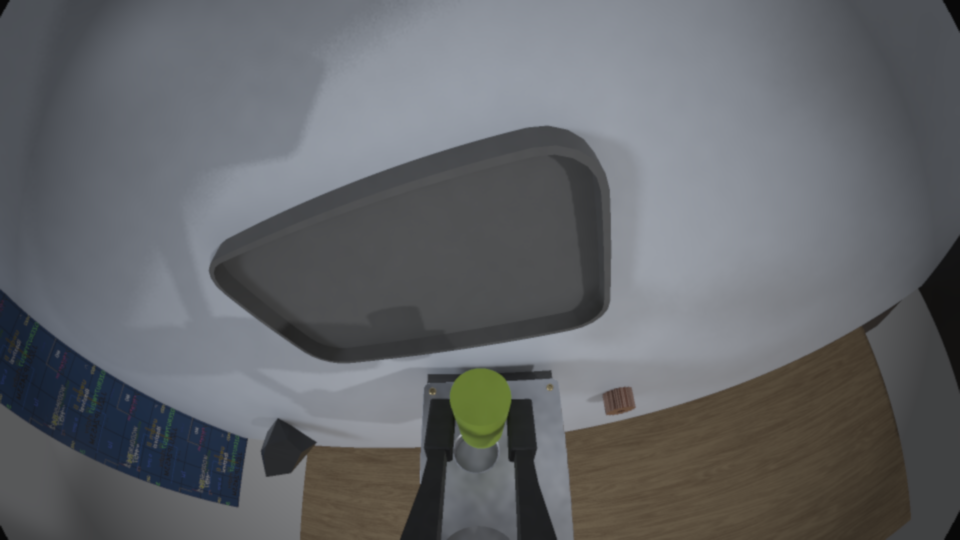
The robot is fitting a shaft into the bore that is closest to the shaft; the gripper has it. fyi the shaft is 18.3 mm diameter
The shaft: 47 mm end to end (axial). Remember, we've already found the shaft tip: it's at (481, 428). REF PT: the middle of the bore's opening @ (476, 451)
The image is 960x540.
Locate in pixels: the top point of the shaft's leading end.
(481, 407)
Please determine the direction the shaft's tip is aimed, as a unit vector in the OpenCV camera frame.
[0.02, 0.62, 0.78]
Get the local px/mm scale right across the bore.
1.9
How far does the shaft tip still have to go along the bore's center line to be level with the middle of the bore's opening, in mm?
Unclear when looking along the axis: about 22 to 41 mm. A side view would settle it.
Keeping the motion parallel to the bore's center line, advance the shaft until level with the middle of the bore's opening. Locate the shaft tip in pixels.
(482, 441)
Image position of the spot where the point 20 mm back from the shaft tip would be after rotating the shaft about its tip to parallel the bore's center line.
(481, 417)
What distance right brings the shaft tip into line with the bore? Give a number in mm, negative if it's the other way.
-3.1
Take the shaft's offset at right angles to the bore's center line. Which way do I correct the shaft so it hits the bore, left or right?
left
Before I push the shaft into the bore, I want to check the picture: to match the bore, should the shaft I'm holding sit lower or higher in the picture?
lower
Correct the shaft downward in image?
Yes
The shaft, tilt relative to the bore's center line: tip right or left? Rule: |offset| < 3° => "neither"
neither
